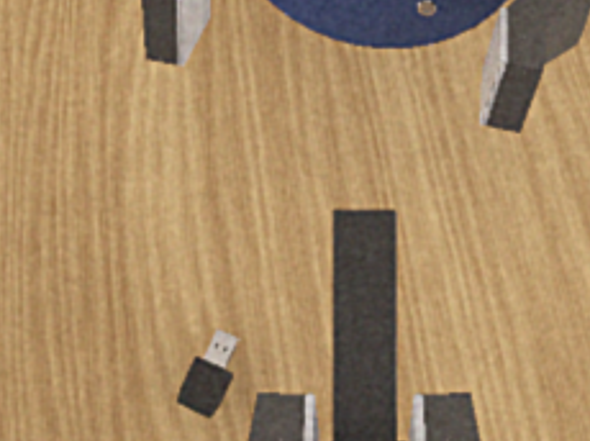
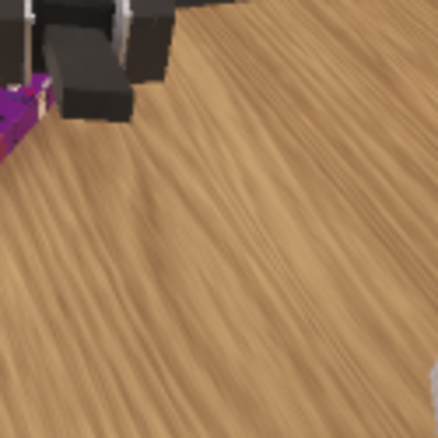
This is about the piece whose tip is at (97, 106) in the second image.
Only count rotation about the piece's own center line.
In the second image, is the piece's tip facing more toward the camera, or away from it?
toward
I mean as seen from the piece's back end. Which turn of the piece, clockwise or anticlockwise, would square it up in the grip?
clockwise
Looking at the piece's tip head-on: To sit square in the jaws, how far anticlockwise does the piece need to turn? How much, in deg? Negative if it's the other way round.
6.7
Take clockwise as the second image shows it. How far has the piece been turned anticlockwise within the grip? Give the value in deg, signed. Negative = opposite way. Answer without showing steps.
-6.7
